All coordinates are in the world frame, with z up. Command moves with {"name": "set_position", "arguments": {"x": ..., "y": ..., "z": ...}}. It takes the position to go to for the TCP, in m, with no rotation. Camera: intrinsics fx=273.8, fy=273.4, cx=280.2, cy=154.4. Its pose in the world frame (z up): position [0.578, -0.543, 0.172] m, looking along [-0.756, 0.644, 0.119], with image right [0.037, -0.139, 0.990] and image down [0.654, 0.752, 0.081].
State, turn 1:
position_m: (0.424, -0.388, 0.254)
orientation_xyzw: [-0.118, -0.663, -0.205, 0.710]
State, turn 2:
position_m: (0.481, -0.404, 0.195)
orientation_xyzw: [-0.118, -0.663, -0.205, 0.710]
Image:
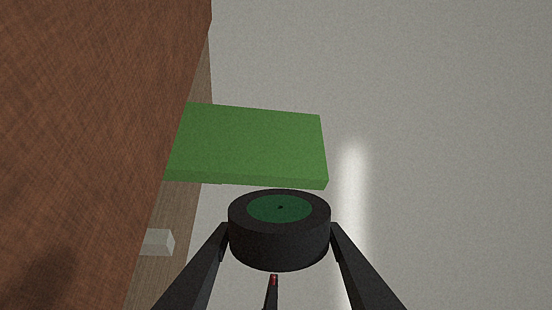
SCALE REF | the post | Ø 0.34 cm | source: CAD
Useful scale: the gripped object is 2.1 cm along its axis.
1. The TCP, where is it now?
(0.481, -0.404, 0.195)
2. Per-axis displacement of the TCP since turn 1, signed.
(0.057, -0.016, -0.059)
